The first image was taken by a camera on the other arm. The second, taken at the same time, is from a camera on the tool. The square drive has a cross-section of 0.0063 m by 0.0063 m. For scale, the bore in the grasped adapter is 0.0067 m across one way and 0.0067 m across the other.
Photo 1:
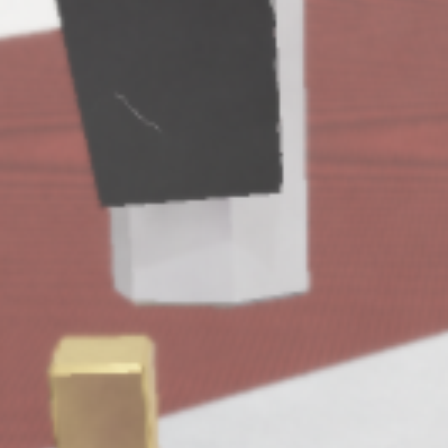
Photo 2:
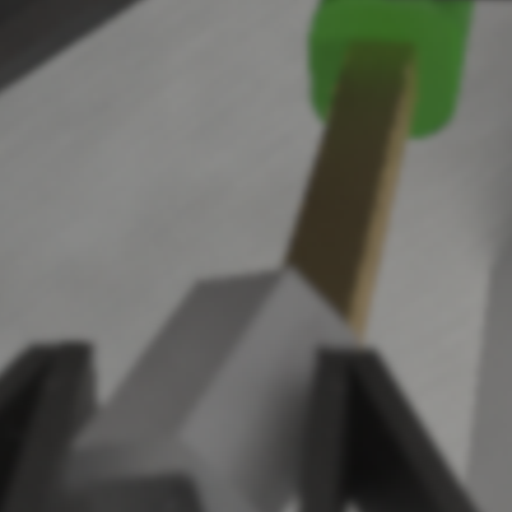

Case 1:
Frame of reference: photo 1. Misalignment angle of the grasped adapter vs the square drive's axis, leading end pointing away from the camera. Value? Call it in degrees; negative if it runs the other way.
-9
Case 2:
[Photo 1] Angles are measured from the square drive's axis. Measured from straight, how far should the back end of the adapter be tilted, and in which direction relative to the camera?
9°, toward the camera
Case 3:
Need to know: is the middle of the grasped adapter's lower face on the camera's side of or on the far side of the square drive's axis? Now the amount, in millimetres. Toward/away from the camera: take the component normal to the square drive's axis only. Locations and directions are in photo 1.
0 mm
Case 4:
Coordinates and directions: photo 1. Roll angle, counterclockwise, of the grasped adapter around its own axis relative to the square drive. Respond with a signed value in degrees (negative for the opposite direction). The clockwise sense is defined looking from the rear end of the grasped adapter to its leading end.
16
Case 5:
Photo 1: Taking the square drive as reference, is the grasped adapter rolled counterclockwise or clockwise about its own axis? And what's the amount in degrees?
16° counterclockwise
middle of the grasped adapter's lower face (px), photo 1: (209, 293)
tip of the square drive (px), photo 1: (100, 350)
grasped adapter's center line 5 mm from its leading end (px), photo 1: (207, 213)
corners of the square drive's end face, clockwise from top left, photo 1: (63, 338), (145, 336), (140, 363), (54, 365)
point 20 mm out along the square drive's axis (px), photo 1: (75, 27)
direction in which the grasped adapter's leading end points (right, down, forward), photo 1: [0.02, 0.94, 0.35]
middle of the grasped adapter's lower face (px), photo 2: (268, 349)
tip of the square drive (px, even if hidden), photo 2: (292, 420)
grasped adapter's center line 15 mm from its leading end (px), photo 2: (195, 462)
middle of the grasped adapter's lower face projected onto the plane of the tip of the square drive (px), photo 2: (275, 326)
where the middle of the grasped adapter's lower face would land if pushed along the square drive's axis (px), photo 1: (212, 342)
